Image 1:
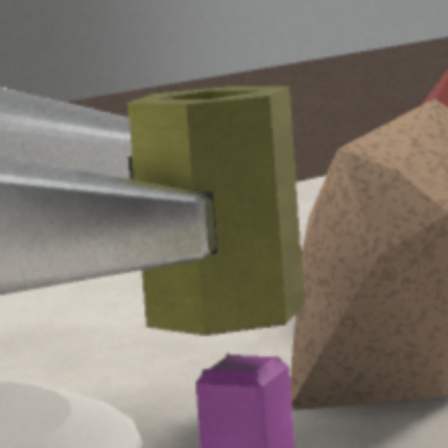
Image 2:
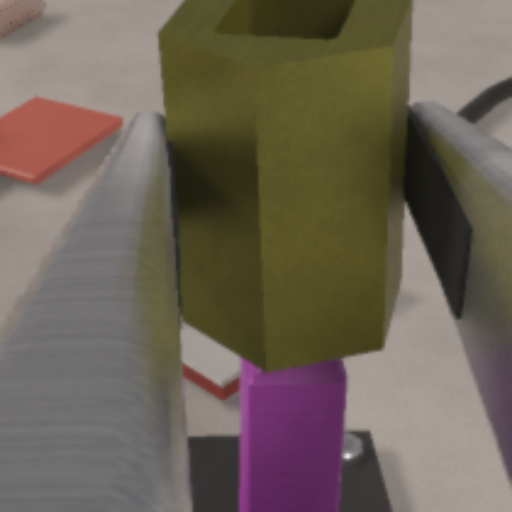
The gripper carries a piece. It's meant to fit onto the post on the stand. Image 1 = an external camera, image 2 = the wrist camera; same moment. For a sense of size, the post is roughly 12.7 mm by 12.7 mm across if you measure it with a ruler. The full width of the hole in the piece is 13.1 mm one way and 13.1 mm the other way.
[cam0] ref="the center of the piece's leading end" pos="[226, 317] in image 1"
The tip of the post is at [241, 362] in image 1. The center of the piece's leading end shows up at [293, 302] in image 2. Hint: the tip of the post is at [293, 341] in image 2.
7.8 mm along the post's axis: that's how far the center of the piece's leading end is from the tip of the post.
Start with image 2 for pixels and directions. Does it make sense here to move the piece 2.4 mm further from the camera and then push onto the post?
No. Swing the piece's rear end 2.7 degrees to the right and 2.0 degrees further from the camera, pivoting on its lower end. Roll it 19.9 degrees anticlockwise, as seen from its rear end. Then make that move, and push it straight on.
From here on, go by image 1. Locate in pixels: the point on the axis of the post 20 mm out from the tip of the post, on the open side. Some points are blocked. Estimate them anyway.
[233, 249]
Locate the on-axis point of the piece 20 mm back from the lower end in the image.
[217, 202]
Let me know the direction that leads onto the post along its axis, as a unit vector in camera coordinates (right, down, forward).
[0.07, 0.99, 0.15]
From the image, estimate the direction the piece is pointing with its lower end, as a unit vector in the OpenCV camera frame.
[0.07, 0.99, 0.09]
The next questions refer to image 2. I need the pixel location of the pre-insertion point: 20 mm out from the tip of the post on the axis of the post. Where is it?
[297, 208]
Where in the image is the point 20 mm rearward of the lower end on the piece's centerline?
[290, 163]
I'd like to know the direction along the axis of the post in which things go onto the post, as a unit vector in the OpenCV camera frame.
[0.03, 0.86, 0.50]
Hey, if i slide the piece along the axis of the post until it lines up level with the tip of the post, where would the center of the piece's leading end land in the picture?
[291, 353]
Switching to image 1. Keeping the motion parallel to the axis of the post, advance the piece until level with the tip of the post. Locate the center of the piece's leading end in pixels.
[229, 361]
